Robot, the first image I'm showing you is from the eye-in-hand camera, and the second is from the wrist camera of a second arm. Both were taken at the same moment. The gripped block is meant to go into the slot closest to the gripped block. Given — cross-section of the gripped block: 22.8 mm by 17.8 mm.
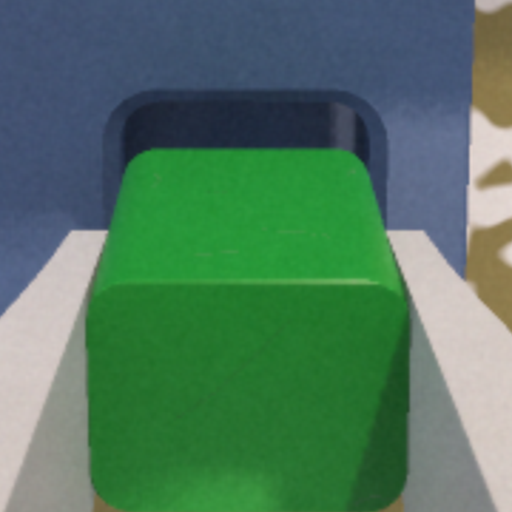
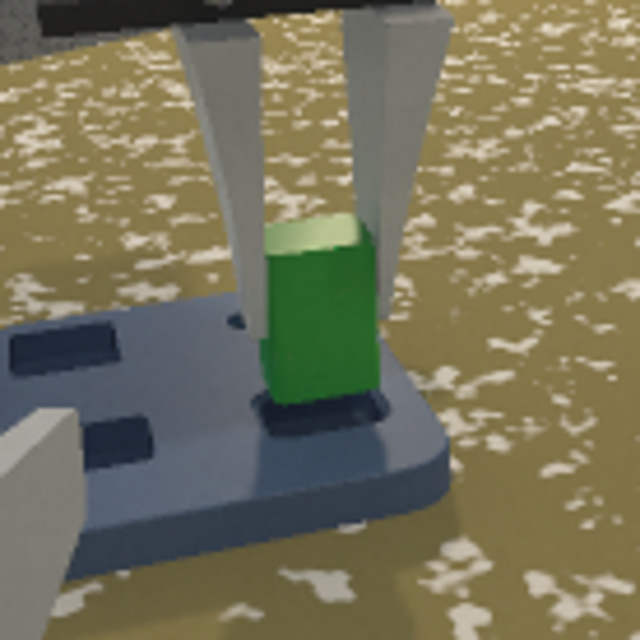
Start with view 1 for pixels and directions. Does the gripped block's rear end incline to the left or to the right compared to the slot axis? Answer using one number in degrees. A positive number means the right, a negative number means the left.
0.0
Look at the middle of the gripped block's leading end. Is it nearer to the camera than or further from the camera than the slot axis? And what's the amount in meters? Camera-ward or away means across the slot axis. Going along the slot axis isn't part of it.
0.001 m further
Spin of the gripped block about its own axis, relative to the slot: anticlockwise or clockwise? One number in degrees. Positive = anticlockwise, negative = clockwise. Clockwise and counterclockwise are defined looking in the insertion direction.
+0.2
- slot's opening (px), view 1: x=244, y=202
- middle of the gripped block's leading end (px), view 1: x=246, y=240
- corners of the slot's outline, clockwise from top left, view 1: x=118, y=105, x=371, y=106, x=368, y=297, x=121, y=295
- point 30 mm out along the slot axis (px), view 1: x=245, y=326
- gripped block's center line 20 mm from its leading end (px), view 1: x=247, y=327
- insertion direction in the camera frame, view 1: [0.03, -0.20, 0.98]
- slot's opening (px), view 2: x=320, y=405
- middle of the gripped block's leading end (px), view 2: x=320, y=378
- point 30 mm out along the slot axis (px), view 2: x=312, y=275
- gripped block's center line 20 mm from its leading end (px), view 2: x=315, y=291
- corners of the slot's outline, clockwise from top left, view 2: x=254, y=395, x=364, y=376, x=389, y=416, x=273, y=437
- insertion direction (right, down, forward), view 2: [0.04, 0.94, 0.35]
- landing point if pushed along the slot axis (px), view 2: x=322, y=408
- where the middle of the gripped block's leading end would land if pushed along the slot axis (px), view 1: x=245, y=215
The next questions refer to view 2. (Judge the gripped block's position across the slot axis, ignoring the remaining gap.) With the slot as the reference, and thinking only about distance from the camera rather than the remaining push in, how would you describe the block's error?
Closer to the camera than the target
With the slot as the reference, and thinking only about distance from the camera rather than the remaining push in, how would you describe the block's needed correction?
Further from the camera
